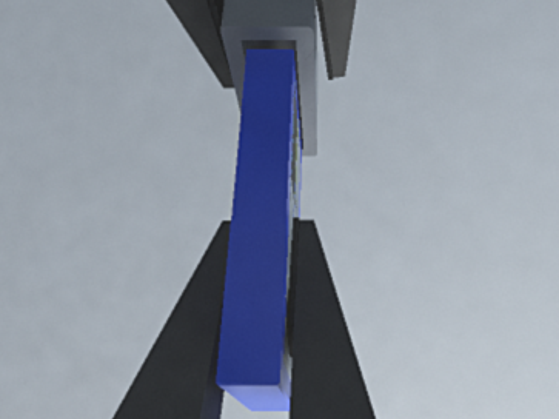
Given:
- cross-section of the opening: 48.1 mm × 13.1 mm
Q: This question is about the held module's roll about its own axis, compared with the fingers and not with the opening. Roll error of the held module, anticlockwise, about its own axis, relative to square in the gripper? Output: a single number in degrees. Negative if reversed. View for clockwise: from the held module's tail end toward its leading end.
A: 0
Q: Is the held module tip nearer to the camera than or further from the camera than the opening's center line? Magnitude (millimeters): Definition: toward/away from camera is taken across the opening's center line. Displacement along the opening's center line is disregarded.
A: Nearer, 0.7 mm
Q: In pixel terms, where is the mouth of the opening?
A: (276, 102)
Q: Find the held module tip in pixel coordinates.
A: (278, 107)
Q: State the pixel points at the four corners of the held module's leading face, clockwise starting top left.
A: (249, 49), (291, 49), (300, 150), (267, 150)
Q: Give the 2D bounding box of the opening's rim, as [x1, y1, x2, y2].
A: [240, 39, 303, 149]
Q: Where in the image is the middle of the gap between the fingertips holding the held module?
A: (270, 235)
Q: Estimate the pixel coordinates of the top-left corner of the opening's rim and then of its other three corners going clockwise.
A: (240, 39), (296, 40), (303, 149), (262, 149)
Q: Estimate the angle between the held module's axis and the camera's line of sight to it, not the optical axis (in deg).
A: 53 degrees
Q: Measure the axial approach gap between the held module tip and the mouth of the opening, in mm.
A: 2.0 mm
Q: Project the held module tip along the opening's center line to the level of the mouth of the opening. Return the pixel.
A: (278, 101)
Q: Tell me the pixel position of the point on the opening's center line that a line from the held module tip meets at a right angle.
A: (276, 108)
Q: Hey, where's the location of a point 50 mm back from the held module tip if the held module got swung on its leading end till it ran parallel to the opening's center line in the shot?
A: (269, 280)
